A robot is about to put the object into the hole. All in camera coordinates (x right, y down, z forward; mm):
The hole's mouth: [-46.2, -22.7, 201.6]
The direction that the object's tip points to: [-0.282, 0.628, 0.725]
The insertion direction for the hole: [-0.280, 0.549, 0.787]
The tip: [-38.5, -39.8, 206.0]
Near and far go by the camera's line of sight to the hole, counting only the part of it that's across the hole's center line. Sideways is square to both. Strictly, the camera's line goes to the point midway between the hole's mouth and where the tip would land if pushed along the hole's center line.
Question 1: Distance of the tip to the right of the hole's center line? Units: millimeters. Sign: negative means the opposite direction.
5.5
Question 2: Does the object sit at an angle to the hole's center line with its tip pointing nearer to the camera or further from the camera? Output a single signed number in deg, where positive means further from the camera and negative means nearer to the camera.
-6
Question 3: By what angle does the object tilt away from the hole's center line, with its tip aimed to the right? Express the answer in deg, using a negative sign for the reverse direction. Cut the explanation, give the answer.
0
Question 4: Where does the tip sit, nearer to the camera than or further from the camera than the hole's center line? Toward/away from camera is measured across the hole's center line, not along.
Further
